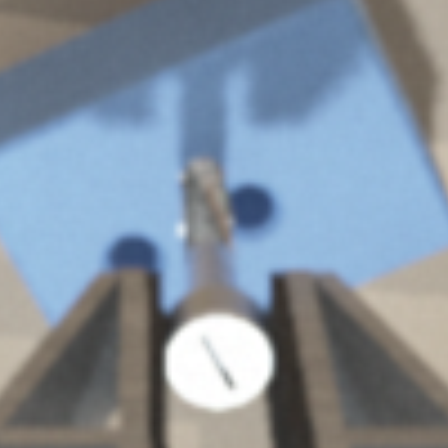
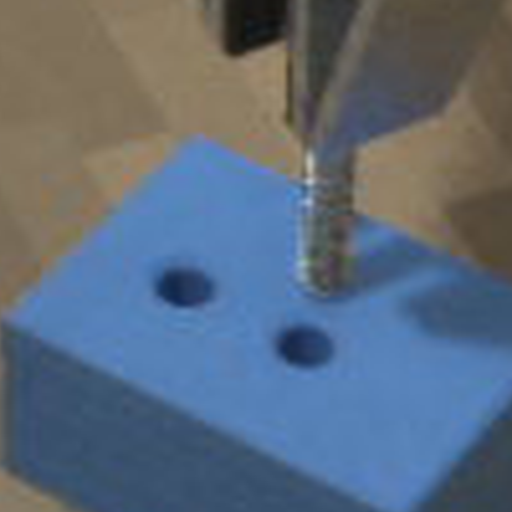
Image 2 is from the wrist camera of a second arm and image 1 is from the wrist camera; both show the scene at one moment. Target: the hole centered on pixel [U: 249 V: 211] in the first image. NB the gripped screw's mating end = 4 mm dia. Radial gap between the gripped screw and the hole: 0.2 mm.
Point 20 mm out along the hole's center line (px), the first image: [267, 341]
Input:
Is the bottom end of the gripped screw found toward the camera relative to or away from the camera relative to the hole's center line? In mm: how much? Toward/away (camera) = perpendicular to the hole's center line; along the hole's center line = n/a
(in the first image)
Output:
4.3 mm toward
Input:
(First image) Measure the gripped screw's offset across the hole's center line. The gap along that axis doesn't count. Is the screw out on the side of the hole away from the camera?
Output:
No
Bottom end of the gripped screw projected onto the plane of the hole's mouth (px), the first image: [202, 171]
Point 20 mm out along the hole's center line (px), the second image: [318, 144]
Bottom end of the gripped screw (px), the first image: [203, 178]
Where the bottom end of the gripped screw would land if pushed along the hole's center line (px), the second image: [321, 289]
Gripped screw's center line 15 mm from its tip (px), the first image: [210, 270]
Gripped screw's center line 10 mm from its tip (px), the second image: [328, 182]
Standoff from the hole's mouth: 1.3 mm
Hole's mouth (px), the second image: [306, 339]
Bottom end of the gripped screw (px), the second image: [322, 278]
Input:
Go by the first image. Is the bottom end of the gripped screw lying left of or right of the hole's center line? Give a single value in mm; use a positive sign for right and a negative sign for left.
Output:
-3.6
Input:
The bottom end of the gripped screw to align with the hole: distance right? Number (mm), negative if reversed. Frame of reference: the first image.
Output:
3.6
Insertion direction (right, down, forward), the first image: [0.00, -0.33, 0.94]
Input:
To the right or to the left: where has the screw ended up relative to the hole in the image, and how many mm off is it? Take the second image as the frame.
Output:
To the right, 0.9 mm
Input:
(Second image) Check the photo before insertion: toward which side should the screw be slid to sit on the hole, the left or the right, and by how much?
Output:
The left, 0.9 mm
